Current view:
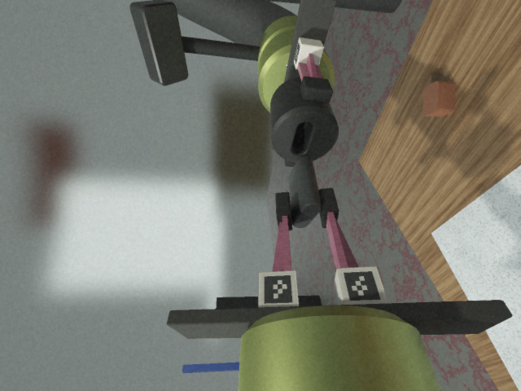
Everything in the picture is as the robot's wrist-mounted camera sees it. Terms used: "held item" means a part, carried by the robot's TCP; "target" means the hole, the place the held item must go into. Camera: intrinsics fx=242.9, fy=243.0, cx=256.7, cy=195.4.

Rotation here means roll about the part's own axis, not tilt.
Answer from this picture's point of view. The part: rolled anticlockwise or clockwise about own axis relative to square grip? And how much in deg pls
27.0 deg clockwise

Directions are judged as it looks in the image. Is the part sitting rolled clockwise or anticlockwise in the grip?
Clockwise

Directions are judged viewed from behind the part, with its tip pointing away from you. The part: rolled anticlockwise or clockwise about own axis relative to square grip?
Clockwise

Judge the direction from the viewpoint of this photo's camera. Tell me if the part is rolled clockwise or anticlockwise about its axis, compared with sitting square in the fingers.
Clockwise
